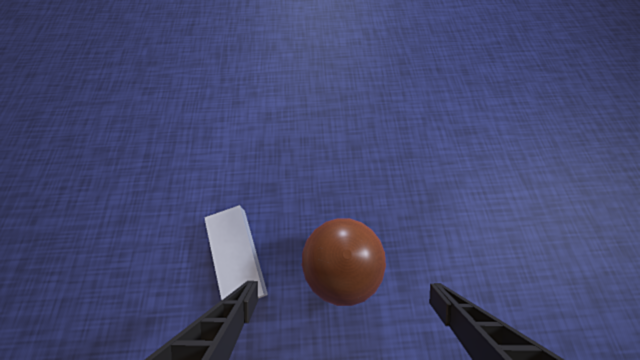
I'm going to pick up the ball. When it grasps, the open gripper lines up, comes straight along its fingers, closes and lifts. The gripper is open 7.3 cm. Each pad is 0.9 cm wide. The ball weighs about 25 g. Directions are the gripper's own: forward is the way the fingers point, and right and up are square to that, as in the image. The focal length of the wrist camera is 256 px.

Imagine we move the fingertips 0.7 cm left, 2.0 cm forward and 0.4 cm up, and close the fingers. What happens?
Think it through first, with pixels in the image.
Open fingertips: [254, 261] and [399, 263]
Their height above the table: 2.6 cm
Way in: clear.
The fingers overlap it by 1.7 cm from their tips.
Width at the pads: 4.1 cm
Once gripped, the pads press on it about 15° from head-on.
Weight: about 25 g
Center of mass: [343, 260]
The pads can hold that.
Answer: It's held firmly, and lifts cleanly.

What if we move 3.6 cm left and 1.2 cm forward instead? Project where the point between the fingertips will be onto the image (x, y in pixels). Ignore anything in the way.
[265, 277]

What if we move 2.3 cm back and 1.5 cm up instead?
[350, 286]
